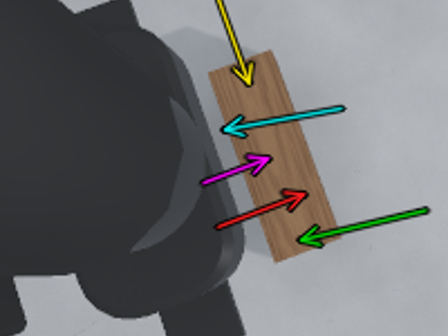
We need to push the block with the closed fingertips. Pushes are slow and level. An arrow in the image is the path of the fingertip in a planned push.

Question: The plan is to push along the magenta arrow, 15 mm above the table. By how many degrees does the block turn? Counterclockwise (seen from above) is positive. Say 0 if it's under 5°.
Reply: 0
